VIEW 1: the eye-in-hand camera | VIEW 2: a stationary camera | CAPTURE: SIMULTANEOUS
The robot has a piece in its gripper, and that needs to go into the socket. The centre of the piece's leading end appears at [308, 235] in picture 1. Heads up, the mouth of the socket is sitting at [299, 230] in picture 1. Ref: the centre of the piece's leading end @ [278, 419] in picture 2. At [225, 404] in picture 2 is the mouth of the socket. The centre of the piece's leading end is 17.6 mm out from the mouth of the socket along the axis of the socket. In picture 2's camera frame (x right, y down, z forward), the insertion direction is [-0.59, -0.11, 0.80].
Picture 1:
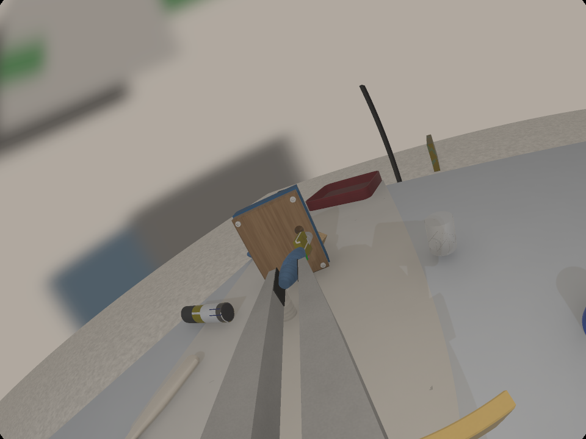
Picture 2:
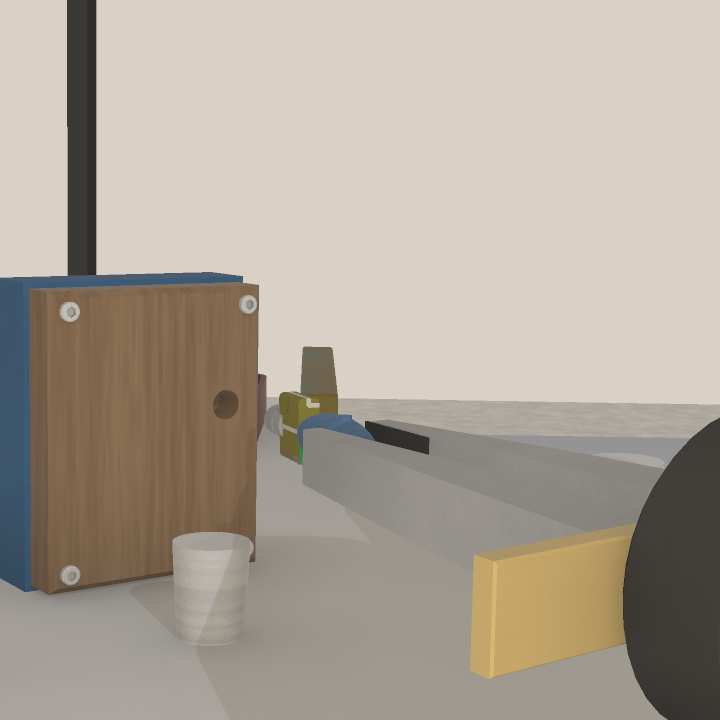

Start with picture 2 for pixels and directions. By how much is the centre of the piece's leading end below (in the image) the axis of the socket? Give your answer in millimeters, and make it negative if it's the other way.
0
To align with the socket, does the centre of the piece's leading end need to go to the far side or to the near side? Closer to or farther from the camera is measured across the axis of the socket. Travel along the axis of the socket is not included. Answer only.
near side
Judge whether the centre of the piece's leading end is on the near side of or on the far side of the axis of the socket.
far side
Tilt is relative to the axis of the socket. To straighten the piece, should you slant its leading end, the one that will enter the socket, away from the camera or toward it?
toward
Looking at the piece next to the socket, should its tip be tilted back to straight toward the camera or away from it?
Its tip should be tilted back toward the camera.
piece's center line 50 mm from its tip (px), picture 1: [293, 266]
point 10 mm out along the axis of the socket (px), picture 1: [299, 233]
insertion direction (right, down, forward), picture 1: [0.01, -0.29, 0.96]
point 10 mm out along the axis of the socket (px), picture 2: [243, 409]
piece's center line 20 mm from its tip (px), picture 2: [299, 428]
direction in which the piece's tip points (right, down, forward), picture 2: [-0.36, -0.09, 0.93]
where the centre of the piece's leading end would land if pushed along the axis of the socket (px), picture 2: [245, 410]
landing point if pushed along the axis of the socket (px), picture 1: [306, 229]
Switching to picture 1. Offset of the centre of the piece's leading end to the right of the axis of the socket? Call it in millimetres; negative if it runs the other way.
7
